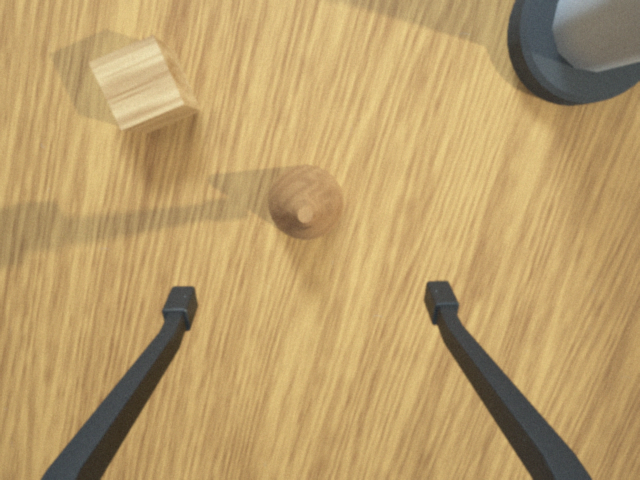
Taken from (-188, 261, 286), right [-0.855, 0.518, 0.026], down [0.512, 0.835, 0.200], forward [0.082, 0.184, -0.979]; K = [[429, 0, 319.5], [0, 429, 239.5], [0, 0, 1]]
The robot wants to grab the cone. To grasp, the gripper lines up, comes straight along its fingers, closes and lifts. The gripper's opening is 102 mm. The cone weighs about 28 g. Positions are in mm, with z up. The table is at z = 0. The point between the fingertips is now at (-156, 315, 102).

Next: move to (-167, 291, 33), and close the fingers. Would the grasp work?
Yes

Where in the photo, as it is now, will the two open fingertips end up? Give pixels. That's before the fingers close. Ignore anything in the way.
(219, 216) and (391, 213)
